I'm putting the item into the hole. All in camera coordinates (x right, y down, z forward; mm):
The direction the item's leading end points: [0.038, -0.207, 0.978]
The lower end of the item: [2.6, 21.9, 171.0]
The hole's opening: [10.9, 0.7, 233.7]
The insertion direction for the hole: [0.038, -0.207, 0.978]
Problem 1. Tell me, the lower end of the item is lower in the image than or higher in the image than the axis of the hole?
Lower
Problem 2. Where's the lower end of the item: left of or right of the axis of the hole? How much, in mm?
Left, 6 mm
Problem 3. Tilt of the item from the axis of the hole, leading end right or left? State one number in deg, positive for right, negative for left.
0
